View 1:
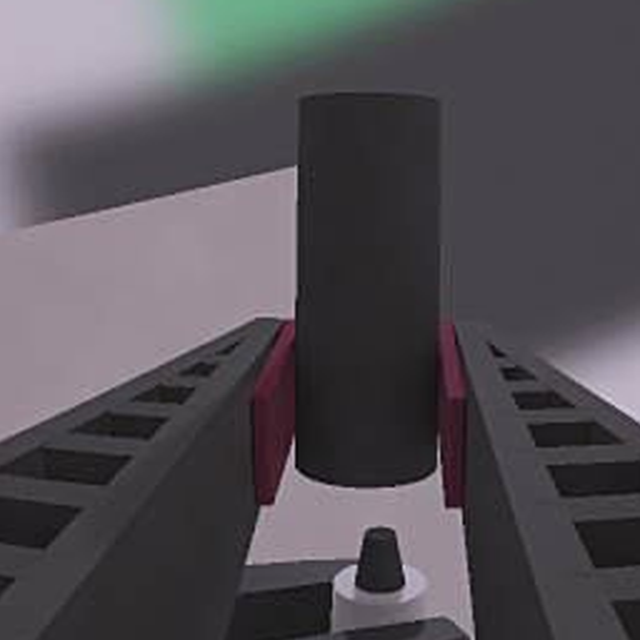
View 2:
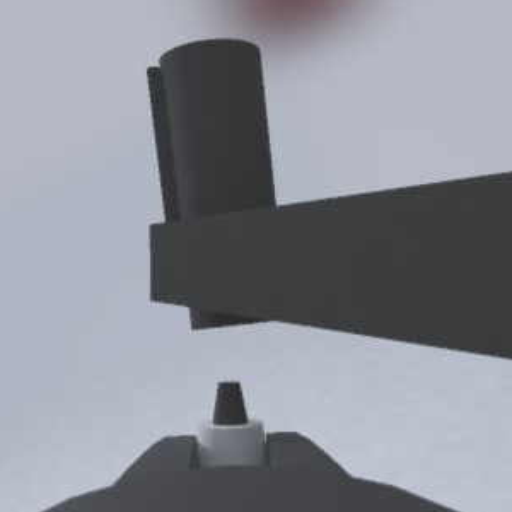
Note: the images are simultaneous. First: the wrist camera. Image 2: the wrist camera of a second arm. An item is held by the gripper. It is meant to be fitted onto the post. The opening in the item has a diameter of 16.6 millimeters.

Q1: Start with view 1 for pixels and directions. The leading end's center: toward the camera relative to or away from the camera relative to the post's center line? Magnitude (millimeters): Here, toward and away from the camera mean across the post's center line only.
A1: 3.6 mm toward

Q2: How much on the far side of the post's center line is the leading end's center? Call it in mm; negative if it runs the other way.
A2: -3.6

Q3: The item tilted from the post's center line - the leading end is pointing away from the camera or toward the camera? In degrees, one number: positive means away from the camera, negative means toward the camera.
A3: -5.1

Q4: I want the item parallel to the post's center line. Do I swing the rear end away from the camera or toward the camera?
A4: toward

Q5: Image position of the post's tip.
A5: (380, 533)

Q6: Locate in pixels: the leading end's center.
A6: (365, 468)

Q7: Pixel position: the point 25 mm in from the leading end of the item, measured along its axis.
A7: (367, 290)

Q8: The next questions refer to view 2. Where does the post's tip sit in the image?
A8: (229, 382)

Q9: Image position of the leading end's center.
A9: (239, 325)

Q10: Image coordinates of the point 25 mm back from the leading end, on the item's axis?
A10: (225, 196)

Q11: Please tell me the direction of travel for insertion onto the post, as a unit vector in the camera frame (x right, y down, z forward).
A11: [0.03, 0.98, 0.18]

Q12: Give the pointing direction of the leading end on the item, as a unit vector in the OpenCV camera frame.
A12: [0.11, 0.98, 0.14]

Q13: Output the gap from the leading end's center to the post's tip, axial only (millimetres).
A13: 11.9

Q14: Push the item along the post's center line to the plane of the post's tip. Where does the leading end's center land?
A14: (241, 384)

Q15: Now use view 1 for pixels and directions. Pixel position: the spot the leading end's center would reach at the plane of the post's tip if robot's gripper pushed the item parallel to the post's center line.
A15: (365, 543)

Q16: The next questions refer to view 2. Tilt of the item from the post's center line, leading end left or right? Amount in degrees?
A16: 4.6 degrees right
